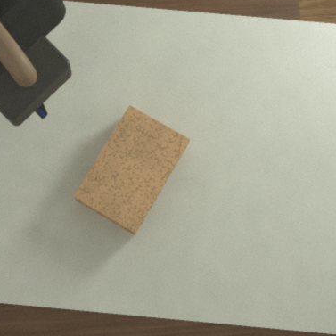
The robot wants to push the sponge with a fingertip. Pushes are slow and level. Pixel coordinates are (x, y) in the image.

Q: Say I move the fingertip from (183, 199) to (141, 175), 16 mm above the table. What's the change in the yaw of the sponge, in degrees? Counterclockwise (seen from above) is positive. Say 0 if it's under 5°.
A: 0

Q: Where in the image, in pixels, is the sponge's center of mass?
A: (132, 170)
